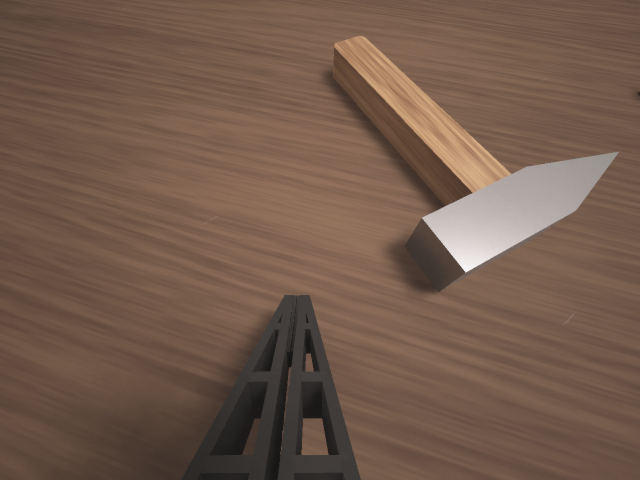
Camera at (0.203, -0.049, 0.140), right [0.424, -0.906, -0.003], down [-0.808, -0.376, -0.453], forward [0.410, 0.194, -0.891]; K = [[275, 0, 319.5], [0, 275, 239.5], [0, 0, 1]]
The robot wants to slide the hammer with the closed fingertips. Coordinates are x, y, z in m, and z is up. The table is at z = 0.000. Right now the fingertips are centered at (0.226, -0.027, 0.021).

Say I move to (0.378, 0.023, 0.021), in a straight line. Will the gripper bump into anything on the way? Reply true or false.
false

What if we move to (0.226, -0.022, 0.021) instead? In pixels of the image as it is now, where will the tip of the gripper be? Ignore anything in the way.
(287, 297)

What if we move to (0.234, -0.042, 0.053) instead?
(342, 274)
